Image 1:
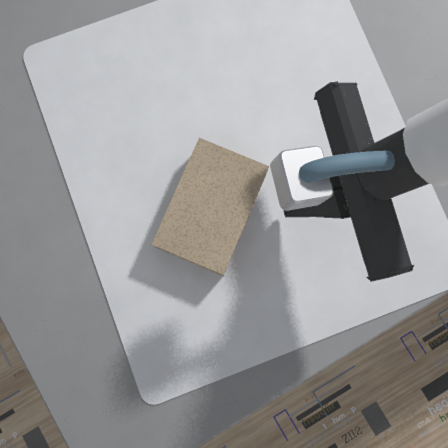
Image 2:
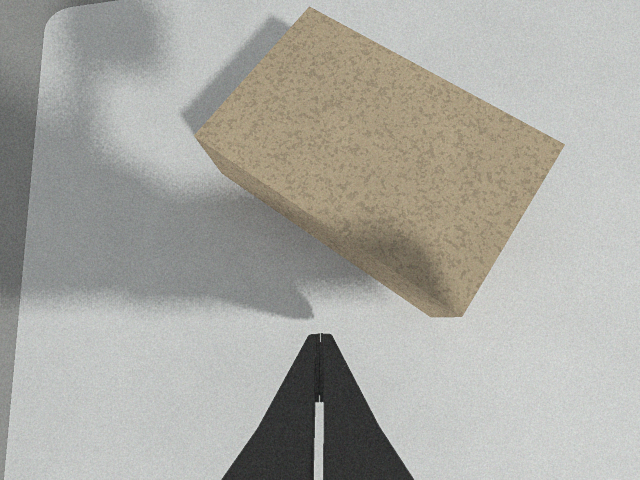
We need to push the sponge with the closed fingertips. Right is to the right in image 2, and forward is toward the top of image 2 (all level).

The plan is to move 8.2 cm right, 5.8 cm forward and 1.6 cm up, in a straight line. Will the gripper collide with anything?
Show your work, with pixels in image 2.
Path of the gripper's tip: (320, 337) to (552, 168)
Height above the table: 1.0 cm to 2.6 cm
After 3.1 cm, a finger hits the sponge at (401, 284).
Answer: Yes.
